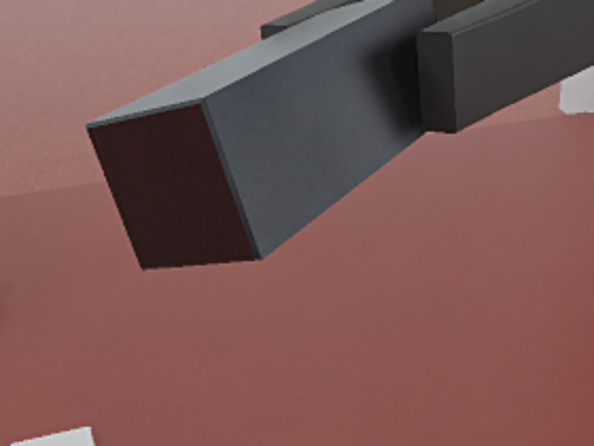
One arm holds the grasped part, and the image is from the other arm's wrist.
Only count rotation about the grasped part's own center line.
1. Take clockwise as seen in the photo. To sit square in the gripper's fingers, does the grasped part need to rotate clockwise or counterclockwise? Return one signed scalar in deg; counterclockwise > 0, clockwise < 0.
-13
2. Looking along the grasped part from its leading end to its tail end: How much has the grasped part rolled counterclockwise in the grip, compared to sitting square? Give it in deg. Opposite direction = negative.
13
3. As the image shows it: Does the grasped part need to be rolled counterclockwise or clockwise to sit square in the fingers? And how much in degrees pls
clockwise, 13°
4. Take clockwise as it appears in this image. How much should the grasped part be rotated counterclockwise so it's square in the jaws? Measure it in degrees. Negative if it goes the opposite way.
-13
